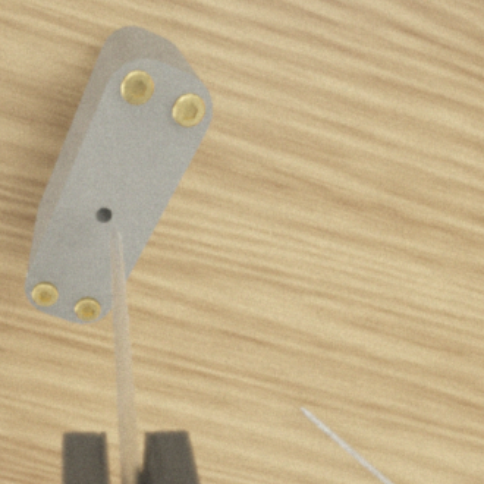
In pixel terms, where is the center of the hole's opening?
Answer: [104, 215]
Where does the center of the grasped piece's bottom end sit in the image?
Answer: [114, 226]
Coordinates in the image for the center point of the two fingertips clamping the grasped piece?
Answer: [123, 466]
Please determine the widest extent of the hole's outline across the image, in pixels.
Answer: 17 px
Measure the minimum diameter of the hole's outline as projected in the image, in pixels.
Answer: 15 px
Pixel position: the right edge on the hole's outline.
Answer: [112, 214]
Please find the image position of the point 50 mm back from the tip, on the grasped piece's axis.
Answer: [127, 428]
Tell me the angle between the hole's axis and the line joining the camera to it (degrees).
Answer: 25°
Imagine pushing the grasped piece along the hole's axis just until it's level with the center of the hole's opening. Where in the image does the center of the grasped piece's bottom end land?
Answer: [112, 203]
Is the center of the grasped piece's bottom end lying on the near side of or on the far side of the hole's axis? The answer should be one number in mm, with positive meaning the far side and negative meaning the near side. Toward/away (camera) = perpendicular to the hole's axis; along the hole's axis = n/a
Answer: -2.5
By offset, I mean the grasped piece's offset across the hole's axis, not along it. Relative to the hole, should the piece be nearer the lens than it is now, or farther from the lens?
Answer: Farther
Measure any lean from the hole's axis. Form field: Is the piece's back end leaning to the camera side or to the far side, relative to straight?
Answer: The back end leans 3° to the far side.
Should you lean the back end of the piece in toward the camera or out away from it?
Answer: toward
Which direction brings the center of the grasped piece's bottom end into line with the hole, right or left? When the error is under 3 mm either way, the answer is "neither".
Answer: neither
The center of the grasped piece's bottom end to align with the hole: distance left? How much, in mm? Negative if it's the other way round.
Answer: 1.9
